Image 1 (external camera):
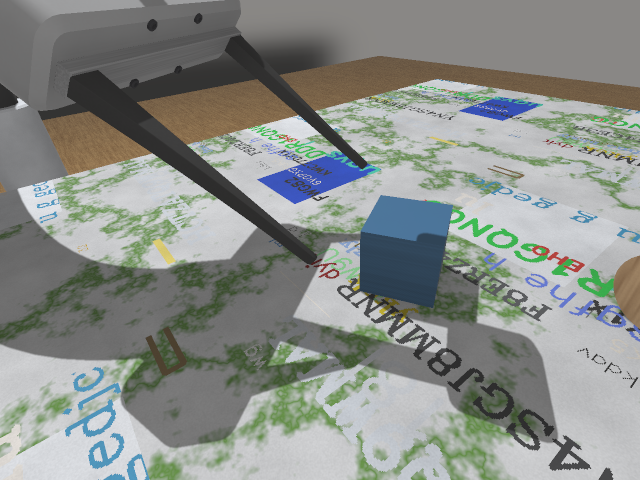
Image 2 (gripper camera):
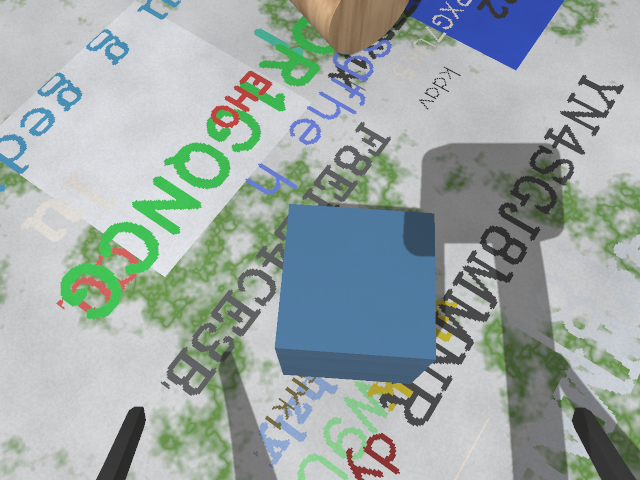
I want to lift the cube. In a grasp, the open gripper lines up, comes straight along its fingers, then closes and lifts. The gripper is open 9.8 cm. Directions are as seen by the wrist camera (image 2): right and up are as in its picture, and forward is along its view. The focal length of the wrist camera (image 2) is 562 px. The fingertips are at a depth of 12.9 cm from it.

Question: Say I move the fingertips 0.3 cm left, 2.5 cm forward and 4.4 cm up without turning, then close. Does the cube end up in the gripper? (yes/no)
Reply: yes
